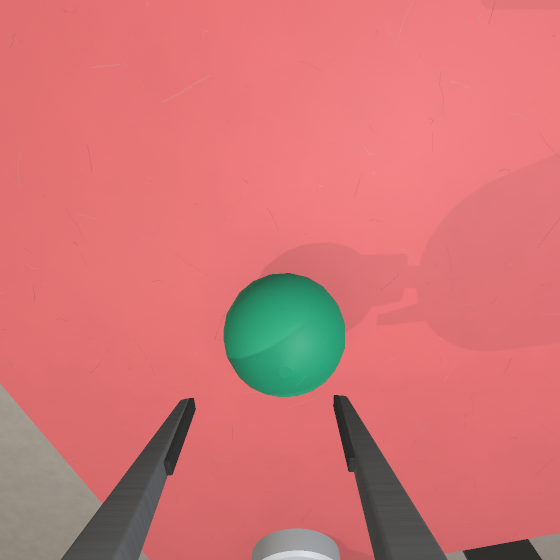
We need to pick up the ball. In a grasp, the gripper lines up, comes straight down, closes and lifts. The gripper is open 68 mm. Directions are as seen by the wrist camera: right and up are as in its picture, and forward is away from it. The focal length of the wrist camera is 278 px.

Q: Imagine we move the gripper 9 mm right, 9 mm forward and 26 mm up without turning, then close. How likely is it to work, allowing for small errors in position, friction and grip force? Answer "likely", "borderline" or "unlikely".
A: borderline
